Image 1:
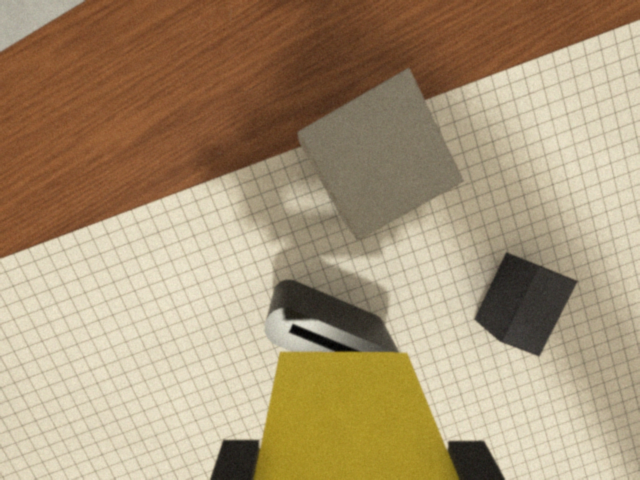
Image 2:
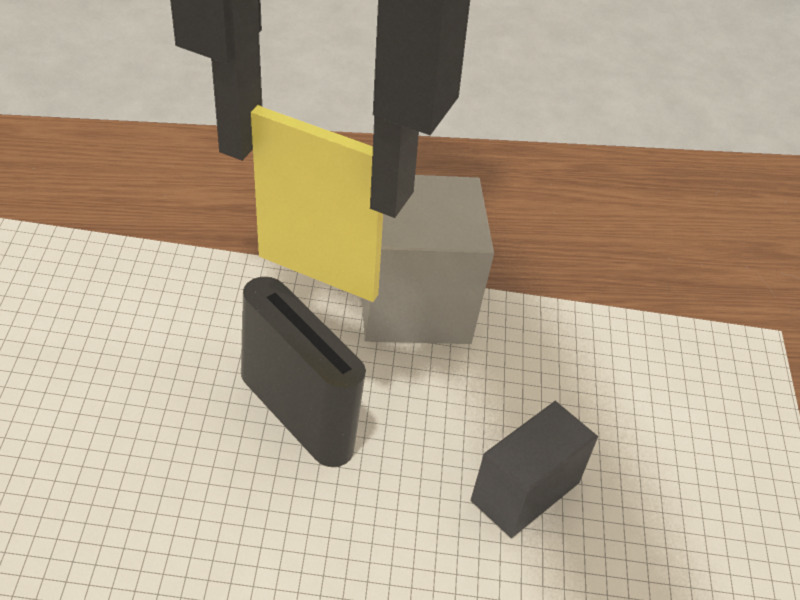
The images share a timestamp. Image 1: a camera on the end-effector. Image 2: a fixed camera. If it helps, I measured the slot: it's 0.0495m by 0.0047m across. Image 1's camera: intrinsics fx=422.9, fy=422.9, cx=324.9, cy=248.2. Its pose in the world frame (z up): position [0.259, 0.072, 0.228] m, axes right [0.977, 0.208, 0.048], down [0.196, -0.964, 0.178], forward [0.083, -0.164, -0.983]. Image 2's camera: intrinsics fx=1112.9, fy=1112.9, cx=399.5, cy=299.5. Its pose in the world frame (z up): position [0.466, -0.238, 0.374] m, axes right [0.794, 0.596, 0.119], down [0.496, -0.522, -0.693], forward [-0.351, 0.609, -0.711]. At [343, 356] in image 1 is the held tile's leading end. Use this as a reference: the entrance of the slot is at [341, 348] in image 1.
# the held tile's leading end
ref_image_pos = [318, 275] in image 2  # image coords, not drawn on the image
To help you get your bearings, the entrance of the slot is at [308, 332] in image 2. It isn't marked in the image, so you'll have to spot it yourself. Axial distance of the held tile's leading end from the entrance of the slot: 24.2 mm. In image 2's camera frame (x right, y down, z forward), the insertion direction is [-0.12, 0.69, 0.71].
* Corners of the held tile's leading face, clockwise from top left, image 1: [279, 351], [407, 352], [406, 362], [279, 361]
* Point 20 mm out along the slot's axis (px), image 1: [345, 369]
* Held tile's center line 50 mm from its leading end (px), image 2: [318, 177]
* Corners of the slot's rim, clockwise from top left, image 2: [265, 296], [275, 292], [352, 369], [342, 374]
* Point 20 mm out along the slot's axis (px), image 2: [311, 296]
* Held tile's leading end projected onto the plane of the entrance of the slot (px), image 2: [313, 319]
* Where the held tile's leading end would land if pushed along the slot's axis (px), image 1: [338, 333]
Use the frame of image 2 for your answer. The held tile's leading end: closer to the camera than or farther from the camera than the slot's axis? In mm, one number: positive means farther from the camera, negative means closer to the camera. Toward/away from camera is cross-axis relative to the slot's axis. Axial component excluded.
7.2
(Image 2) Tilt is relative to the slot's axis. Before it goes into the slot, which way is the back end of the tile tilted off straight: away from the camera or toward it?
The back end is tilted 2° toward the camera.
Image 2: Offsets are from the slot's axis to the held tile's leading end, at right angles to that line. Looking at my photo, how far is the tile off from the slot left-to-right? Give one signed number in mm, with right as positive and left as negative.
+1.8 mm
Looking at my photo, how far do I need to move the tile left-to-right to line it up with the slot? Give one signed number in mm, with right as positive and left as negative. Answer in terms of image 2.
-1.8 mm
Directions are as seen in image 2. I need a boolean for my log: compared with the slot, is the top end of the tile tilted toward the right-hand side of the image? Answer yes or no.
no
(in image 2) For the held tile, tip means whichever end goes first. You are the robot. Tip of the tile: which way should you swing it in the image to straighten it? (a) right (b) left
b
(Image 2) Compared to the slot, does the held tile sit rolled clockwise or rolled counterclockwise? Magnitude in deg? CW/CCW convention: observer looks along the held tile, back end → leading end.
Counterclockwise, 24°
